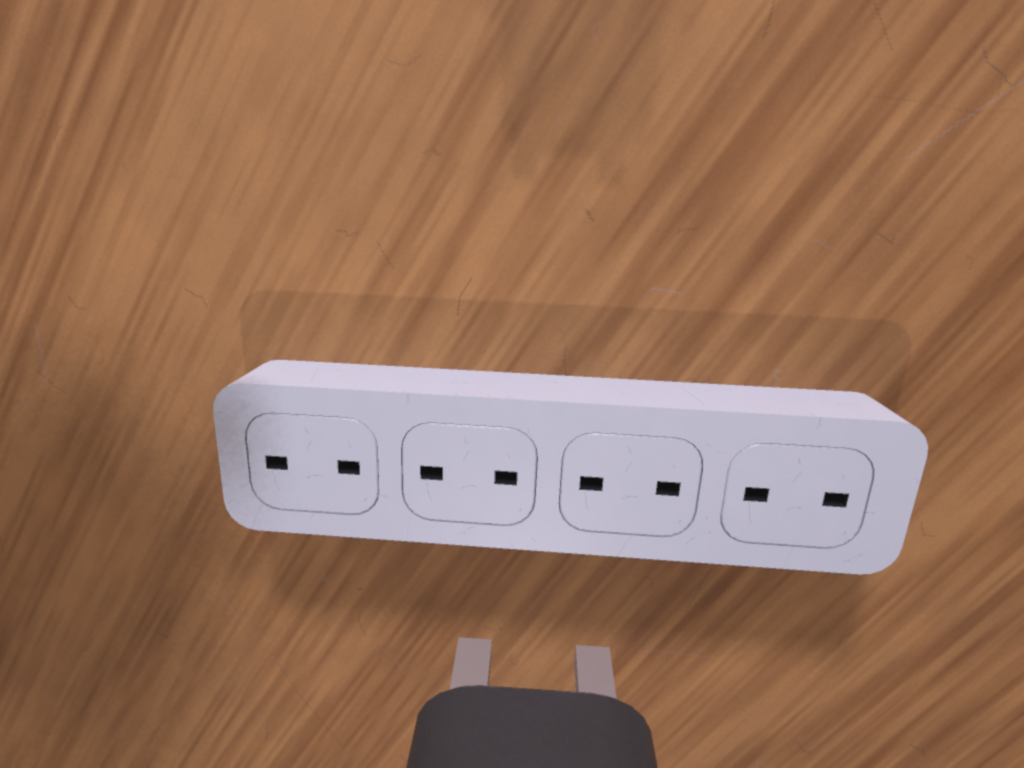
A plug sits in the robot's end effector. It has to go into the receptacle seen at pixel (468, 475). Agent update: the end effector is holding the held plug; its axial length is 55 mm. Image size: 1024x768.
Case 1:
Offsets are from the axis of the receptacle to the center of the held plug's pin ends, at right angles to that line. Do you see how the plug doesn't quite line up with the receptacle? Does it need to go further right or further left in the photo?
It needs to go further left.
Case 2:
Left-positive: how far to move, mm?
21.3 mm
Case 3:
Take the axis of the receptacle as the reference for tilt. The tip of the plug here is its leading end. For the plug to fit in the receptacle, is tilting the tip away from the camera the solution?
Yes
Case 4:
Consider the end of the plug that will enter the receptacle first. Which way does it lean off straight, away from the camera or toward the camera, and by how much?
Toward the camera, 4°
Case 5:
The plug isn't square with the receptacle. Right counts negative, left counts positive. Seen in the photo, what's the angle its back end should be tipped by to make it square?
2°
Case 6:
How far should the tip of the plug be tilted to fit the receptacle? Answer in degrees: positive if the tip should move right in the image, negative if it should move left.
+2°
